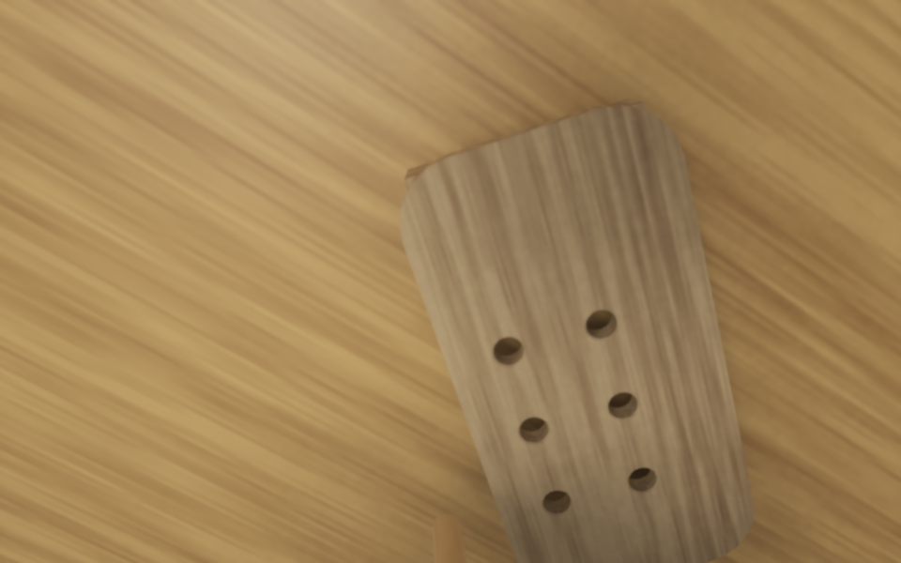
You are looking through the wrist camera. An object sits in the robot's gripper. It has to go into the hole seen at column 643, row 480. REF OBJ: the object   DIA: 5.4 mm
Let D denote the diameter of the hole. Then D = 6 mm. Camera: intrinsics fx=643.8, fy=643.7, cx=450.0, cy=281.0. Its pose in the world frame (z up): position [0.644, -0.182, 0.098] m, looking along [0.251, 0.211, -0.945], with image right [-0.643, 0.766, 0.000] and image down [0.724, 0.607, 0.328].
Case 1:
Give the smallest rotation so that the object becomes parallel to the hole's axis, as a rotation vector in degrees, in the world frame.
[-5, 12, 0]
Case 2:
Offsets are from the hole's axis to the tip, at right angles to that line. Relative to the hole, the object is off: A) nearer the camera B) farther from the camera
A
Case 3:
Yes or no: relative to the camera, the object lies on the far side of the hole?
No
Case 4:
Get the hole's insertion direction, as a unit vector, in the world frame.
[0.00, 0.00, -1.00]
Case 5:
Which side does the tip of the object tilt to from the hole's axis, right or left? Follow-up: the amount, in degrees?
left, 6°
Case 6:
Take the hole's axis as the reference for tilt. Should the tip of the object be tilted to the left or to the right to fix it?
The tip should be tilted to the right.
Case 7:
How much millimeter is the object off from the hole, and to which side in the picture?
40.0 mm to the left
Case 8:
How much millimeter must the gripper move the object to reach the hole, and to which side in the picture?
40.0 mm to the right
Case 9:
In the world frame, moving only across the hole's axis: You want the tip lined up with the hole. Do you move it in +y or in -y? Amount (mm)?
+y, 31.6 mm
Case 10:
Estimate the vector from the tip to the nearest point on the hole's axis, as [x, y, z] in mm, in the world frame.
[-26.3, 31.6, 0.0]
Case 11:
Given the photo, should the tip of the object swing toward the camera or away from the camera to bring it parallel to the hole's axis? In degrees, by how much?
toward, 12°
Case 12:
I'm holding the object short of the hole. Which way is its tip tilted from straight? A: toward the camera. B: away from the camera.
B
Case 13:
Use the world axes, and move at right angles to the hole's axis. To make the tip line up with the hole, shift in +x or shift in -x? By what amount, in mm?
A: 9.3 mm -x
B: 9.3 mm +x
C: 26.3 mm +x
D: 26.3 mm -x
D
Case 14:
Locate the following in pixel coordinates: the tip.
[446, 527]
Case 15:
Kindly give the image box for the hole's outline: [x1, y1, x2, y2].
[628, 468, 657, 492]
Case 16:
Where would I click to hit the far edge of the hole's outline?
[644, 492]
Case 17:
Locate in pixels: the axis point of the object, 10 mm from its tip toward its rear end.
[449, 556]
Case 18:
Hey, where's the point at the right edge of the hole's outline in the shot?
[657, 477]
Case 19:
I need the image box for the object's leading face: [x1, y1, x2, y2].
[432, 514, 460, 541]
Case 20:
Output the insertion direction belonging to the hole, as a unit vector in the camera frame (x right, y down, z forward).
[0.00, -0.33, 0.94]
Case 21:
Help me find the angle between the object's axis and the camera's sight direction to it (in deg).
28°
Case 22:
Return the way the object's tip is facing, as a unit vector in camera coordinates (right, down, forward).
[-0.06, -0.11, 0.99]
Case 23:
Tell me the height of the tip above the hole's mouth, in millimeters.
14.5 mm
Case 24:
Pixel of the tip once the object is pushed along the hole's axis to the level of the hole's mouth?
[446, 480]
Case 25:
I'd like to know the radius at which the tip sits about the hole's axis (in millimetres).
41.2 mm
